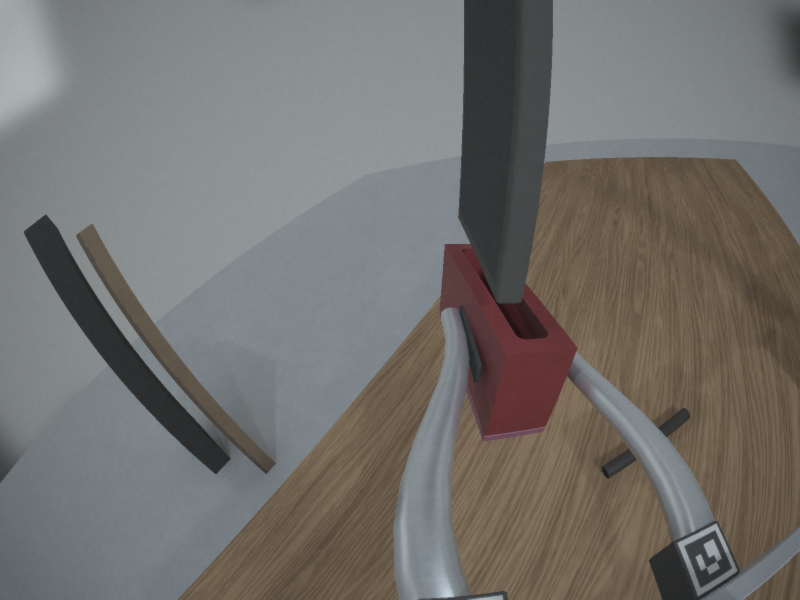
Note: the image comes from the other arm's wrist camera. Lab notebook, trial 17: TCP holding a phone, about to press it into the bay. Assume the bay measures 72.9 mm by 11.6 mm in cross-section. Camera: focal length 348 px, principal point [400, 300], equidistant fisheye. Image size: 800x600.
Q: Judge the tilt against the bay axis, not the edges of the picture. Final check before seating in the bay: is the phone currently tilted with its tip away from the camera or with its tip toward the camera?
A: It is tilted with its tip 3° away from the camera.

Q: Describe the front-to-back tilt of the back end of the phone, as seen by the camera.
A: Leaning toward the camera

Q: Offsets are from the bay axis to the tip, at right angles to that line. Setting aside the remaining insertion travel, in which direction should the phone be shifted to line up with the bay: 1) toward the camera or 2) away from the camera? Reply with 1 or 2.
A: 2

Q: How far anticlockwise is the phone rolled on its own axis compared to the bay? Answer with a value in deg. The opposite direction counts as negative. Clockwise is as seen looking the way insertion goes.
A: -5

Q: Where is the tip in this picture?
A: [483, 253]

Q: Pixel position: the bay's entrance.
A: [497, 283]

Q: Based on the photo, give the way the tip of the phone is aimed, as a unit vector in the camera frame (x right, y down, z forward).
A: [0.01, 0.83, 0.55]

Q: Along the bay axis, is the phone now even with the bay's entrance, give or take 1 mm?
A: No

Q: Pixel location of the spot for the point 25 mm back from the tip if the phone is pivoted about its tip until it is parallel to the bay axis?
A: [490, 185]

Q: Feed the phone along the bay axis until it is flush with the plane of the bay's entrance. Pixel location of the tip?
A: [478, 285]
